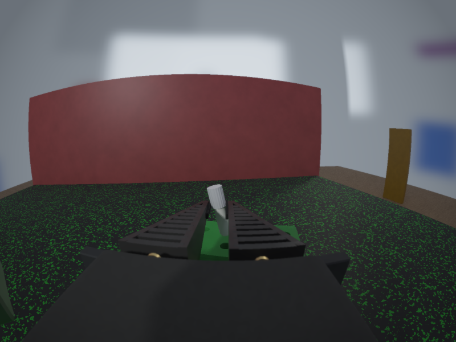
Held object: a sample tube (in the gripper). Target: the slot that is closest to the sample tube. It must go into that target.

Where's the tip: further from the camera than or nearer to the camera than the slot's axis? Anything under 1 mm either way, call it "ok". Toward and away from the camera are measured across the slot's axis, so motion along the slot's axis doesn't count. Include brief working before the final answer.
Tip at (226, 235), slot at (225, 245)
Gap along the axis ≈ 11.5 mm
Pushed straight in, it lands at (226, 248)
Its miss has a component of 2.3 px nearer to the camera
Scale that way ≈ 0.68 px/mm
Offset = 2.3 / 0.68 = 3.4 mm
Answer: nearer
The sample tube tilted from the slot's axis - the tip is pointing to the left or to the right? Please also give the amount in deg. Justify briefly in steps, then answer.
Tip at (226, 235)
30 mm back along its center line: (217, 198)
If it were straight, that would be at (226, 197)
The difference has a component of 9.2 px to the left
At about 1.43 px/mm, that's 9.2 / 1.43 = 6.4 mm
Its top leans asin(6.4 / 30) = 12° that way, so its tip points to the right
Answer: right, 12°
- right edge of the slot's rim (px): (231, 245)
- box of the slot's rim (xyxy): [219, 242, 231, 248]
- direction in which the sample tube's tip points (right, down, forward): [0.21, 0.96, 0.17]
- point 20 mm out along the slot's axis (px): (225, 223)
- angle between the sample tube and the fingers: 91°
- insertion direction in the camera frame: [0.00, 0.98, 0.18]
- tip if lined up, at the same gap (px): (225, 233)
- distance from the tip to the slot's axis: 3.4 mm
